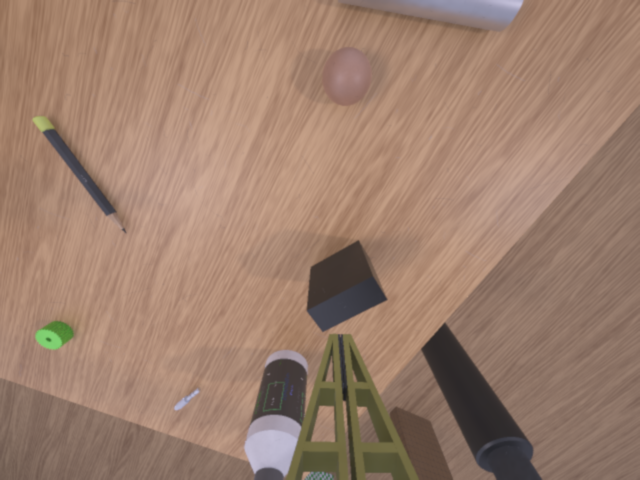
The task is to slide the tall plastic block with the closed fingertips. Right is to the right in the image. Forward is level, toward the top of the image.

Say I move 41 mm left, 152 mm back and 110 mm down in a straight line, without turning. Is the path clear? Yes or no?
Yes
